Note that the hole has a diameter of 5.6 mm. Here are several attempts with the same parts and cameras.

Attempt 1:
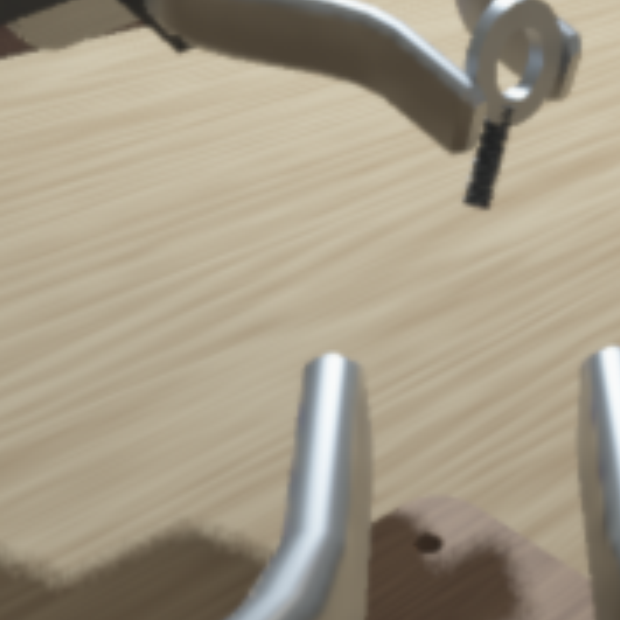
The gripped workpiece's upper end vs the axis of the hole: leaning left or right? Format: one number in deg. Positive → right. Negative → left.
12.1
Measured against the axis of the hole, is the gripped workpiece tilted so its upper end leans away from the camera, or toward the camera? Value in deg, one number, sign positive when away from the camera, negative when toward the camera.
14.4
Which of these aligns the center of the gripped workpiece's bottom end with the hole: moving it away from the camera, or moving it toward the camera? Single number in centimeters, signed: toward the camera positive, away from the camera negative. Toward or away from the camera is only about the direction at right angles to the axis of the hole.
0.69
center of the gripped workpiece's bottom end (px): [476, 205]
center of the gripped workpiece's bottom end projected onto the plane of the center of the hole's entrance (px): [461, 521]

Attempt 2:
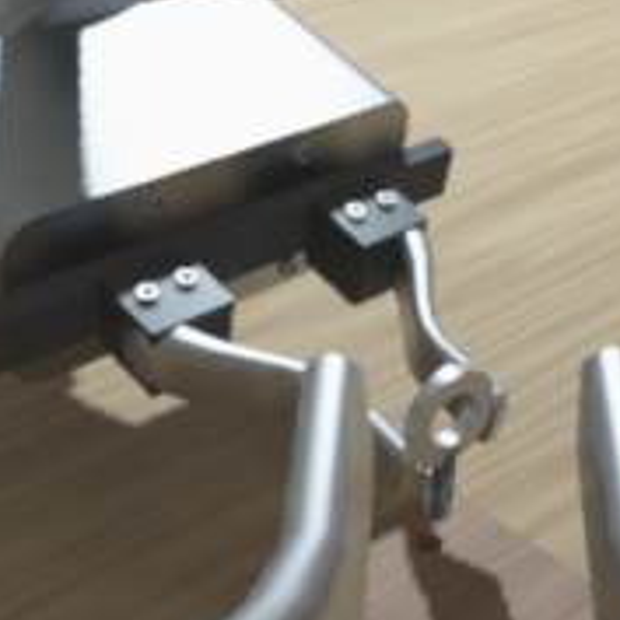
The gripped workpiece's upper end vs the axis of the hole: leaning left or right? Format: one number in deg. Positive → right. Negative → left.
3.9
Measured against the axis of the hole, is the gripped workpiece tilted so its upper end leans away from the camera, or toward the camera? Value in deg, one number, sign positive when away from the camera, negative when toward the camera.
-1.8
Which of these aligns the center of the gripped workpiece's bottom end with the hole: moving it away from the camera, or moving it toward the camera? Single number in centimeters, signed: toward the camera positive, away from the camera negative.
-0.12
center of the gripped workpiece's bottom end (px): [436, 514]
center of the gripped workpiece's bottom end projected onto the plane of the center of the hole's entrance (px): [435, 547]

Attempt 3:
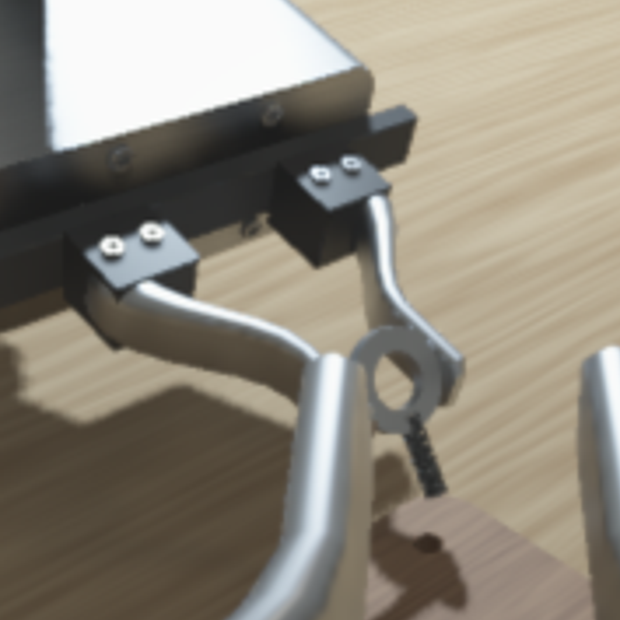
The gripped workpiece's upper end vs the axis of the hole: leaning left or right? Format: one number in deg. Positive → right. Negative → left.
-21.1
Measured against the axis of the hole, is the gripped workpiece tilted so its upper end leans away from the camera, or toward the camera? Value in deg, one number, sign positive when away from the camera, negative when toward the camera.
20.1
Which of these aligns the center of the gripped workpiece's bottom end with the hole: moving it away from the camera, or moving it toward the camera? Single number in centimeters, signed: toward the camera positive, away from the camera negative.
0.08
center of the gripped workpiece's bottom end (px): [436, 494]
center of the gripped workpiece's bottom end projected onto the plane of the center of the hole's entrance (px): [435, 540]

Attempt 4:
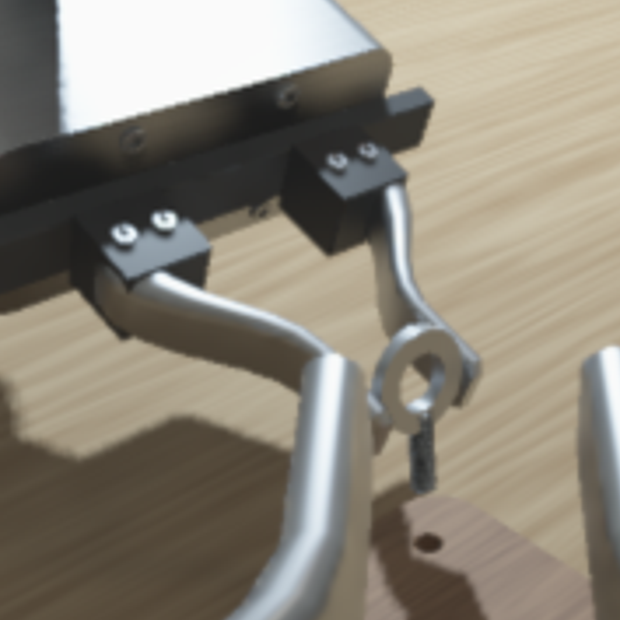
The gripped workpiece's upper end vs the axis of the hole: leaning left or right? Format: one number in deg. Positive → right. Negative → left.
-4.1
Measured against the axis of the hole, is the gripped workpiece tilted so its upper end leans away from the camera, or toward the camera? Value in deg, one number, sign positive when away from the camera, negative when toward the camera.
4.2
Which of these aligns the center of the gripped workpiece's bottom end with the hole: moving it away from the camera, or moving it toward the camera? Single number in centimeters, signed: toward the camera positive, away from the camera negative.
0.13
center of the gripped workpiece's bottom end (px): [424, 487]
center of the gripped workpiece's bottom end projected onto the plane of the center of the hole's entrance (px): [423, 538]

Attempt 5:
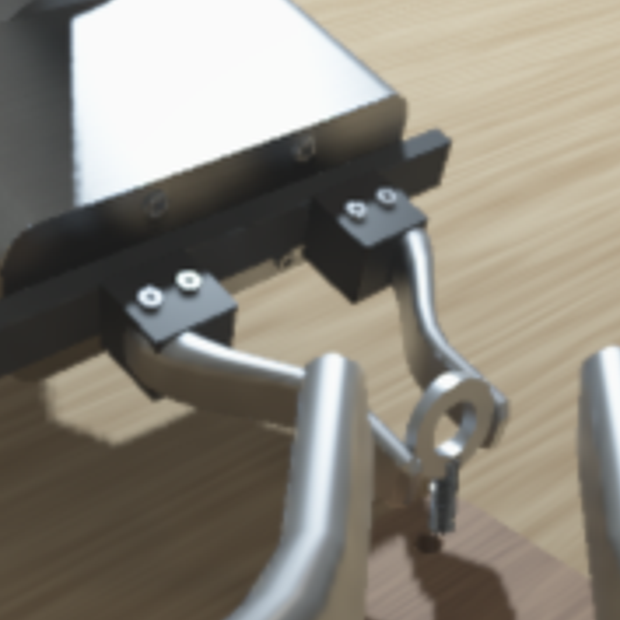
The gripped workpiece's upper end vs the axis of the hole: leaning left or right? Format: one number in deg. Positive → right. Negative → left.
1.7
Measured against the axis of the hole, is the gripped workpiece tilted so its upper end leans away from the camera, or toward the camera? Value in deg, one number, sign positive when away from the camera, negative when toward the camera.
1.8
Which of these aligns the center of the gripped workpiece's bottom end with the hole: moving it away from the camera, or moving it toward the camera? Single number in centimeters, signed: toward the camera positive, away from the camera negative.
-0.26
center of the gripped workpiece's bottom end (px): [442, 527]
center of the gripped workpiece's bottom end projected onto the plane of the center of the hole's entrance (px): [441, 552]

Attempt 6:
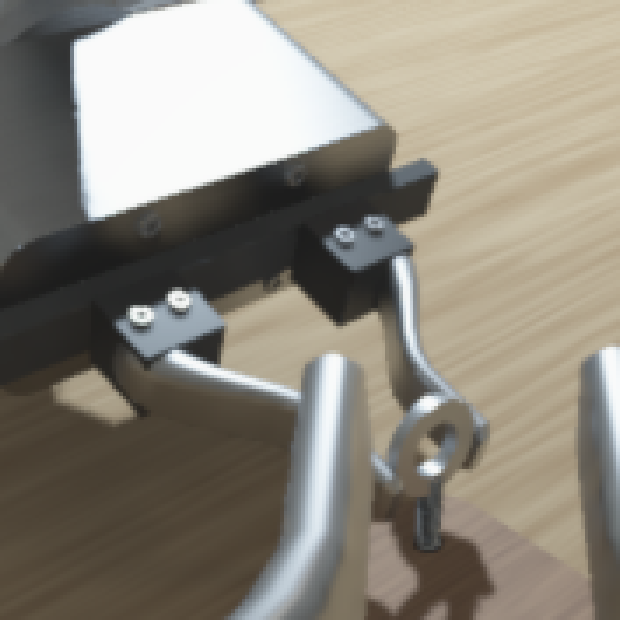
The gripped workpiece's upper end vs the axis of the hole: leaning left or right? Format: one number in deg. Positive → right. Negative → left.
0.0
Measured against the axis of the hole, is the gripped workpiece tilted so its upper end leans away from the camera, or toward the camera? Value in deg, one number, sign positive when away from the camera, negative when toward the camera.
0.0
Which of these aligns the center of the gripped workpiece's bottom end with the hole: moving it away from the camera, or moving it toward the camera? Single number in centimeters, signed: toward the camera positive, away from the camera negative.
0.00
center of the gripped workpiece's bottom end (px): [428, 542]
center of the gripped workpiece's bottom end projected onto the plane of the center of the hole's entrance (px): [428, 543]

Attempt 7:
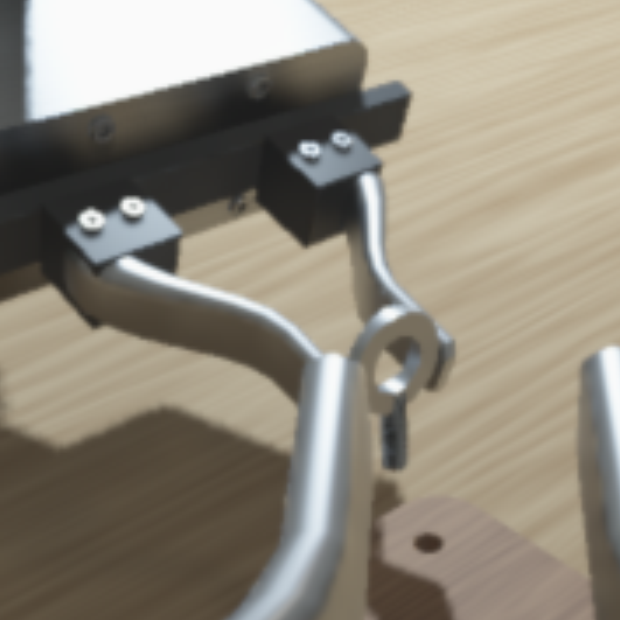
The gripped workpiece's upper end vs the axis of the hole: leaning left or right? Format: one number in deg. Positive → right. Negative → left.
-0.9
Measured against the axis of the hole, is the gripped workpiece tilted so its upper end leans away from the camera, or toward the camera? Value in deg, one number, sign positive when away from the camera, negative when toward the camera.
-1.5
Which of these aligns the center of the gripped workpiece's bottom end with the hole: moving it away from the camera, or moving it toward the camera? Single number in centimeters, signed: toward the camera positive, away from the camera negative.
0.36
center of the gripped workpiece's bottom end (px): [394, 464]
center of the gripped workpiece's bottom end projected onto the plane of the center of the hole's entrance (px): [394, 530]

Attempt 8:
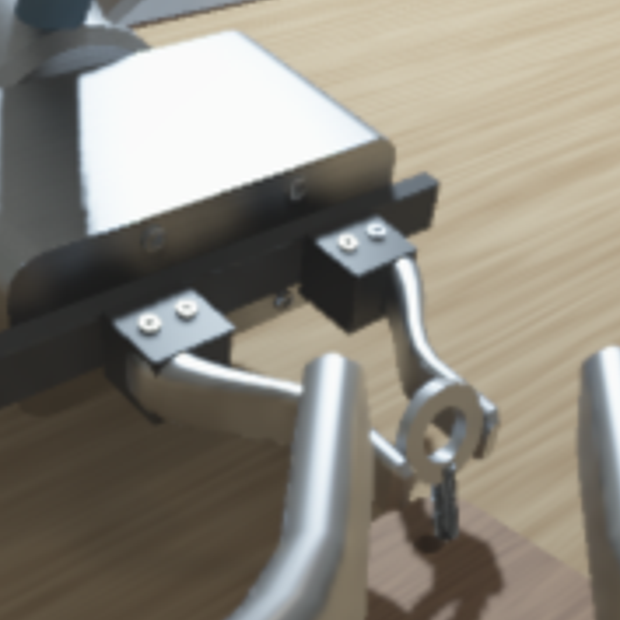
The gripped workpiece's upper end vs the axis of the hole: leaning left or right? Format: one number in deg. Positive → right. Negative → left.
-4.7
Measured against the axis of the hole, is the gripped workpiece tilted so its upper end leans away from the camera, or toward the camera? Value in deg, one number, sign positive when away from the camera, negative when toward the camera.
4.2
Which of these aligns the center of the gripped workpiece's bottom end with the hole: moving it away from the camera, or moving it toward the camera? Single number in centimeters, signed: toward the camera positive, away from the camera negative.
0.07
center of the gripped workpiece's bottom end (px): [446, 534]
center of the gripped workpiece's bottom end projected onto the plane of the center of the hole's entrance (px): [446, 541]
